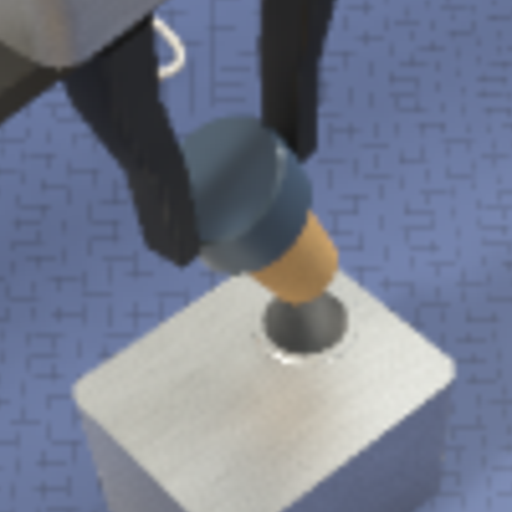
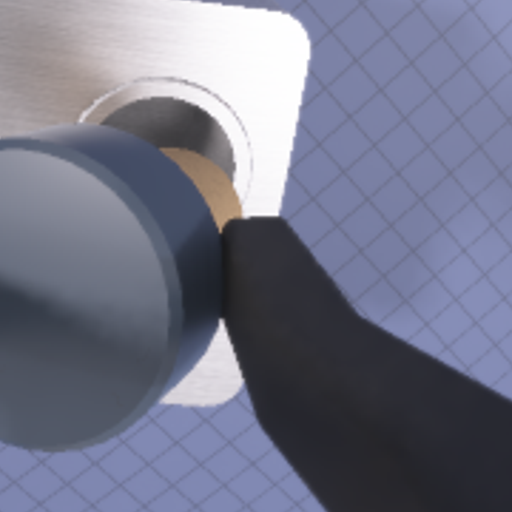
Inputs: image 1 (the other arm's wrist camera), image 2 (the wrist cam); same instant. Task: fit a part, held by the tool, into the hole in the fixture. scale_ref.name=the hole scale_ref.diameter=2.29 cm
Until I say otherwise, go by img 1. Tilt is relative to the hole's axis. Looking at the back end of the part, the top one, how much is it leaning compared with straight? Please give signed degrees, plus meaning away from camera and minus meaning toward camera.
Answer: -13°

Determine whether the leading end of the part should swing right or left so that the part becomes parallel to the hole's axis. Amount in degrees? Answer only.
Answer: left, 24°
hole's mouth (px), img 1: [305, 320]
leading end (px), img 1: [303, 268]
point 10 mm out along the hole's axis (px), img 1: [304, 294]
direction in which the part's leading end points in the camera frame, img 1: [0.39, 0.24, 0.89]
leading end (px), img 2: [173, 220]
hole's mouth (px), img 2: [158, 171]
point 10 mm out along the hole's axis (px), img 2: [165, 194]
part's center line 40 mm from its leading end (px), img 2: [39, 292]
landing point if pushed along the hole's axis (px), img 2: [158, 171]
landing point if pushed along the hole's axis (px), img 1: [305, 320]
